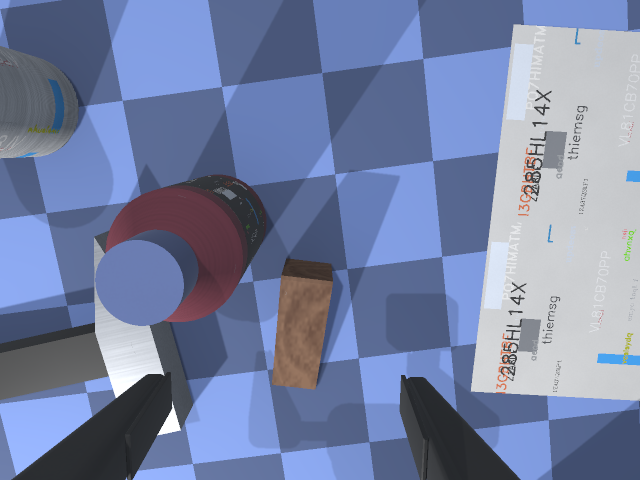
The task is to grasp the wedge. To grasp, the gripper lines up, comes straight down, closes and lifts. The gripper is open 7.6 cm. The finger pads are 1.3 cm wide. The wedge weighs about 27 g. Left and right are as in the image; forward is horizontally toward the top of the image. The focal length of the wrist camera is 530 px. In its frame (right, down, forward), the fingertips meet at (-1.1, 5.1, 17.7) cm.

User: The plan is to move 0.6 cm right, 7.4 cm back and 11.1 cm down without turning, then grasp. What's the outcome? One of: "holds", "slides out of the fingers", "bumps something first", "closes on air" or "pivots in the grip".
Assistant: closes on air

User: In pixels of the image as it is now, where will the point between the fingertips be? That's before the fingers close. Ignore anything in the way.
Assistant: (309, 424)
